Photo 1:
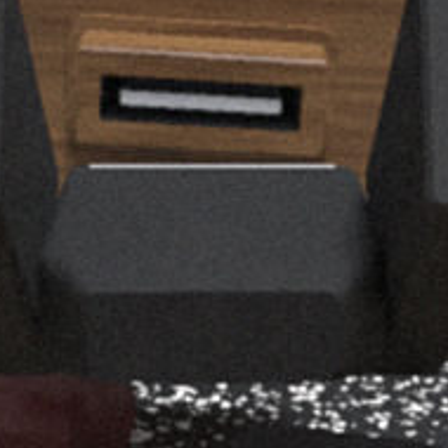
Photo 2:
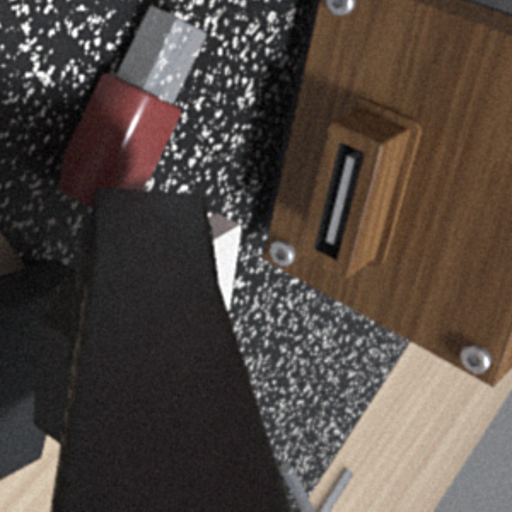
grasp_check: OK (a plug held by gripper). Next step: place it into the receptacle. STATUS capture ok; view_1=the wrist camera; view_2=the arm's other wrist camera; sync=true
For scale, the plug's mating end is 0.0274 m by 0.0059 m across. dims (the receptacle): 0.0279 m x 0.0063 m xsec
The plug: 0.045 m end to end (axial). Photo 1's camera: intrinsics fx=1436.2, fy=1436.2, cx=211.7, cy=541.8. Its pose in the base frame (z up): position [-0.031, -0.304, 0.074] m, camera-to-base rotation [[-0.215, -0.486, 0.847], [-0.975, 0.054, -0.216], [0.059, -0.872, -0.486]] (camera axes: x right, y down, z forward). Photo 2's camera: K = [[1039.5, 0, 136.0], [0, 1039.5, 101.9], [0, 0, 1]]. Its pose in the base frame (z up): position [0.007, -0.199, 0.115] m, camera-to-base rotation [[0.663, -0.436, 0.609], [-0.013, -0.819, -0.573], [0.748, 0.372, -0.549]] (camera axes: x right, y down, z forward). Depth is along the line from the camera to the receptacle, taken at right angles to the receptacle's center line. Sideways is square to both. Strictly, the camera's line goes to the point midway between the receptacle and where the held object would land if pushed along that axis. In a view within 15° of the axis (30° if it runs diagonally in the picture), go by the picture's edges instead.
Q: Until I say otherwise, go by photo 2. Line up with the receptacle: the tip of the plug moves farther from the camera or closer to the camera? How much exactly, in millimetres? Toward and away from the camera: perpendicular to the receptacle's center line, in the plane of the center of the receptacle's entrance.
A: Closer, 1 mm
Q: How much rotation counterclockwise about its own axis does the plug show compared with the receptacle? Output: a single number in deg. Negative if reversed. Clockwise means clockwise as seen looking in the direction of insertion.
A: 3.4
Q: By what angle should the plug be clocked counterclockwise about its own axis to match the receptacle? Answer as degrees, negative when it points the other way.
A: -3.4
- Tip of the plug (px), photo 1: [211, 191]
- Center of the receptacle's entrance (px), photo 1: [200, 103]
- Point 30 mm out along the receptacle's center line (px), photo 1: [199, 158]
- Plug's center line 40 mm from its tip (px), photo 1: [212, 316]
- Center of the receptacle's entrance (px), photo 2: [338, 202]
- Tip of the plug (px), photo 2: [220, 280]
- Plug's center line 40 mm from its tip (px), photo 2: [76, 371]
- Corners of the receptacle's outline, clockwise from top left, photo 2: [339, 141], [364, 152], [337, 261], [313, 248]
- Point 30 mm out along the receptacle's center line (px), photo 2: [261, 250]
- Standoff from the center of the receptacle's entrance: 43 mm
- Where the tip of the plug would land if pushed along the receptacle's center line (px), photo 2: [336, 207]
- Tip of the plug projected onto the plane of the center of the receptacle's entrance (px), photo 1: [211, 105]
